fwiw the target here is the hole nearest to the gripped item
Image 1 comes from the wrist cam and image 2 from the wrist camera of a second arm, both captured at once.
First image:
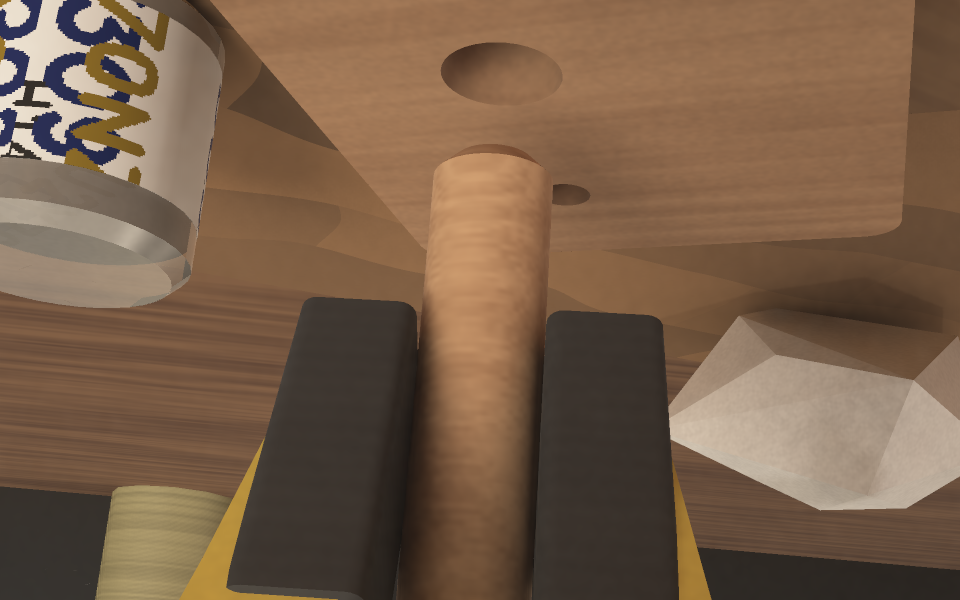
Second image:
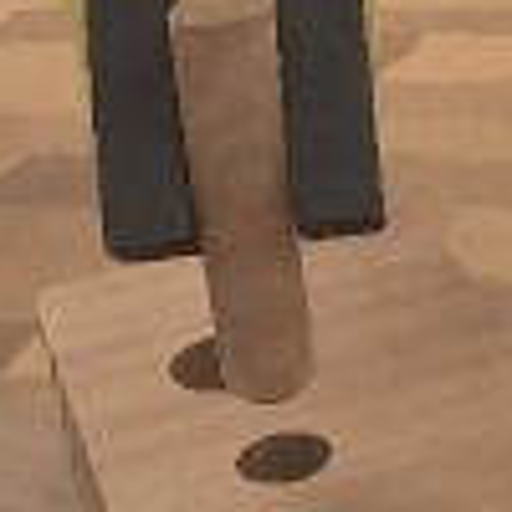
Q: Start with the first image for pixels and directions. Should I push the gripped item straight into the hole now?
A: Yes. It's lined up and straight, so push it straight in.
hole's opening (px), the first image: [501, 75]
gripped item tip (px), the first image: [494, 162]
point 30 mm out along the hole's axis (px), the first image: [476, 428]
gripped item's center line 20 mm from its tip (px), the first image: [477, 402]
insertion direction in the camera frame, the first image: [0.07, -0.94, 0.34]
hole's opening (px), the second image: [284, 457]
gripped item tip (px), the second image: [272, 389]
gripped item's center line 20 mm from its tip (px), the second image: [245, 208]
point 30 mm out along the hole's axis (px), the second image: [243, 190]
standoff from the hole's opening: 8.1 mm
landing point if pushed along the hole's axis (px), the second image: [283, 456]
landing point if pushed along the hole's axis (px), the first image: [500, 74]

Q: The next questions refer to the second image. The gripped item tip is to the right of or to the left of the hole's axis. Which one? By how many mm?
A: 0.0 mm

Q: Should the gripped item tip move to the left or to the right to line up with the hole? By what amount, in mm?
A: 0.0 mm
